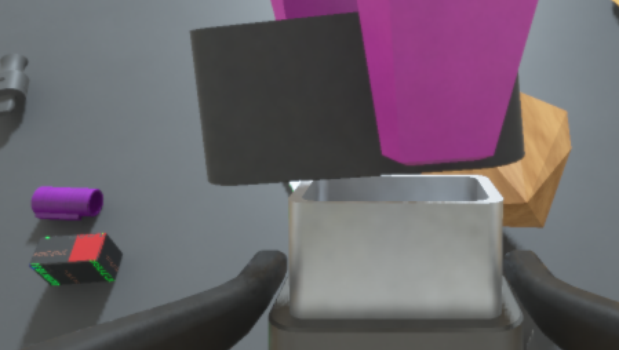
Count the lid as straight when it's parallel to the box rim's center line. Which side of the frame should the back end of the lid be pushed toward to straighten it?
Right
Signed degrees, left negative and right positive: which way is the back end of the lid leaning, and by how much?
-6°
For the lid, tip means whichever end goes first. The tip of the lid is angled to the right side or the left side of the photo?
It is angled to the right side.
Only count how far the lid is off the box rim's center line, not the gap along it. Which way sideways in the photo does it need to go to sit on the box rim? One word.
right
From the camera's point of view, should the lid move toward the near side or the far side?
Toward the far side.
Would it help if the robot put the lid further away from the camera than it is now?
Yes
